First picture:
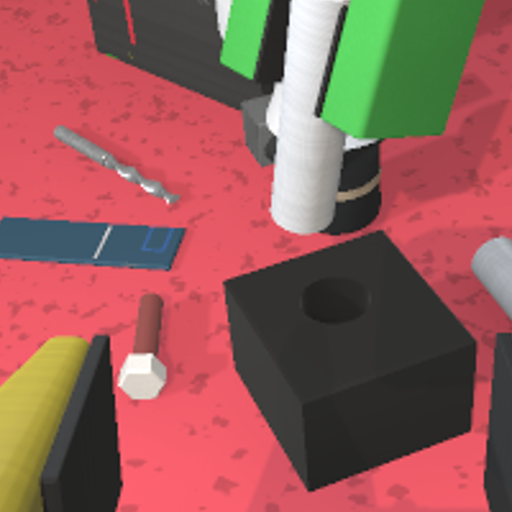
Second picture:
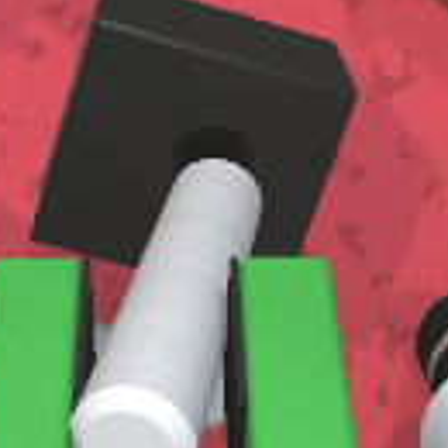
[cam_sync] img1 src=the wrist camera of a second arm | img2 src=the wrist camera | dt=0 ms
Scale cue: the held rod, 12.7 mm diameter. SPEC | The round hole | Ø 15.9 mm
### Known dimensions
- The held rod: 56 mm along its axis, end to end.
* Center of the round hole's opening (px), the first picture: [335, 299]
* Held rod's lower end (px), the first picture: [301, 217]
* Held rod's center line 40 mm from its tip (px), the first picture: [323, 50]
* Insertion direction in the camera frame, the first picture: [0.07, 0.71, 0.70]
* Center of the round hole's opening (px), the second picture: [212, 171]
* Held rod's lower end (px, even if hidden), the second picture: [218, 195]
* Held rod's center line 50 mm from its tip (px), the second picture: [141, 416]
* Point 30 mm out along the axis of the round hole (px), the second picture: [222, 259]
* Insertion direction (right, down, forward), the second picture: [-0.01, -0.24, 0.97]
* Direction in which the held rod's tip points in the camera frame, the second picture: [0.19, -0.26, 0.95]
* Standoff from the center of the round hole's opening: 2.72 cm
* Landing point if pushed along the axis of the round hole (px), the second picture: [210, 124]
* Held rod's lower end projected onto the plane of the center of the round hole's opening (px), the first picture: [308, 318]

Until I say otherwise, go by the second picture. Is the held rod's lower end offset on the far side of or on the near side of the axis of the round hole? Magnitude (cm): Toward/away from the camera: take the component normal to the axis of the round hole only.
Near side, 0.83 cm

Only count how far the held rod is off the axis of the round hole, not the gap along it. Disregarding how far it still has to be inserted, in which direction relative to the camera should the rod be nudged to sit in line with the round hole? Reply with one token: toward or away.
away

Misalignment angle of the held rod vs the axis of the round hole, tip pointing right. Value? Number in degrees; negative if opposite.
12

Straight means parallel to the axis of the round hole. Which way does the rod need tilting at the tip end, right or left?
Left
